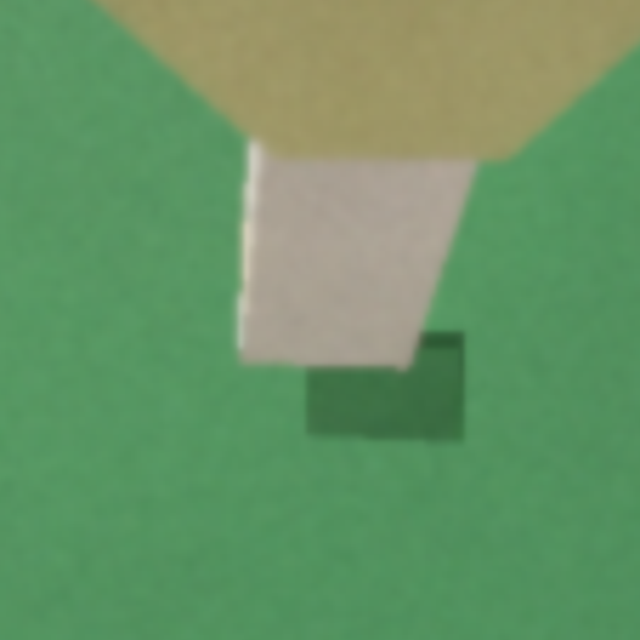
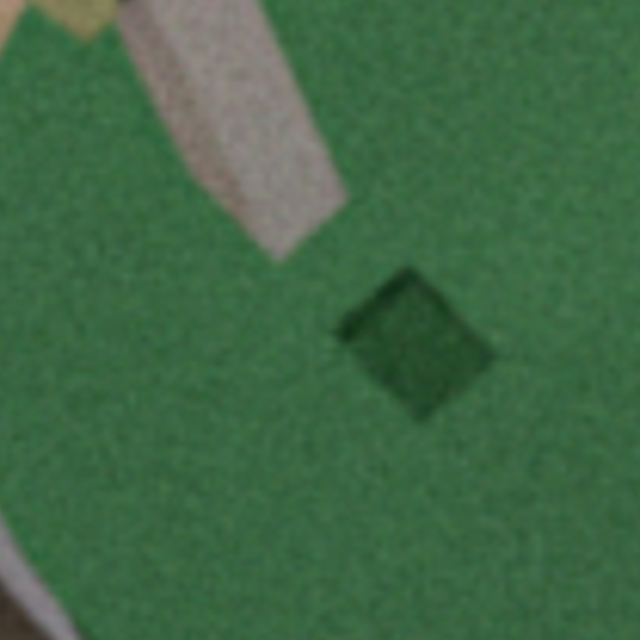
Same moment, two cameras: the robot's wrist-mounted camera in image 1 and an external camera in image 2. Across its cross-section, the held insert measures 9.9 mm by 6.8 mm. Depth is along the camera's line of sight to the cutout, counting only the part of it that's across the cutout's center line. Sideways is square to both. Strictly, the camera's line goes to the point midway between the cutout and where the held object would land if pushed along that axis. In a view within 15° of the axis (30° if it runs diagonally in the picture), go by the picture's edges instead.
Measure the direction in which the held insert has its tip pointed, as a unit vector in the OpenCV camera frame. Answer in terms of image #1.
[-0.09, 0.23, 0.97]
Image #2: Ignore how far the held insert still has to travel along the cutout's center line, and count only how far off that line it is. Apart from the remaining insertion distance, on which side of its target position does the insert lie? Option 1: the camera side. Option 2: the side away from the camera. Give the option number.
2
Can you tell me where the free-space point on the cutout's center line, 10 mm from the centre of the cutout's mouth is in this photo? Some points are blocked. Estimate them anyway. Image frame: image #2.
[390, 291]
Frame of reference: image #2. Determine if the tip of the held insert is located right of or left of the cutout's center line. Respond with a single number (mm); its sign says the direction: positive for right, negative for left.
-4.8
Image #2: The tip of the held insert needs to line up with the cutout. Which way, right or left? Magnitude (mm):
Right, 4.8 mm
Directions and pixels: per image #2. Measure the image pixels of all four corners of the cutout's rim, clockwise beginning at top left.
[328, 330], [408, 261], [500, 358], [420, 427]
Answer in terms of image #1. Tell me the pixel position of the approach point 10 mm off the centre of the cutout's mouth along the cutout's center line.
[399, 339]
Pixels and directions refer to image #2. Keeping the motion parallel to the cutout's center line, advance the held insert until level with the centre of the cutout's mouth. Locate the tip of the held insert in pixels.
[334, 322]
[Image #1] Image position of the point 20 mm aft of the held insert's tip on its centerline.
[350, 179]
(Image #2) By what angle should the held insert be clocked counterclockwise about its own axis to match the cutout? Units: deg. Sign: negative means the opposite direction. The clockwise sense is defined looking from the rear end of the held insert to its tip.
-1
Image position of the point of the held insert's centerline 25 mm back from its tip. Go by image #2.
[196, 35]
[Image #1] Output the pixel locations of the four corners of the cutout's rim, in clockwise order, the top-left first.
[308, 324], [464, 332], [463, 443], [304, 435]
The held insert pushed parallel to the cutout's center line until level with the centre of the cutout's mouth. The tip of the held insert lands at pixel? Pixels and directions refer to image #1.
[303, 424]
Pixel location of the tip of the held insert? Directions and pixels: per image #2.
[269, 186]
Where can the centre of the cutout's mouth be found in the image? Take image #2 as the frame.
[414, 344]
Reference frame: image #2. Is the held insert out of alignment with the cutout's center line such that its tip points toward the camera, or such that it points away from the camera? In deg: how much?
0°
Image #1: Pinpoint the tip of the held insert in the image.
[325, 309]
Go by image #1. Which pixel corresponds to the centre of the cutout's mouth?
[385, 383]
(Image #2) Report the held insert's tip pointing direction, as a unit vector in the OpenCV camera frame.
[0.21, 0.37, 0.90]
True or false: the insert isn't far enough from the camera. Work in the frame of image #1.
True
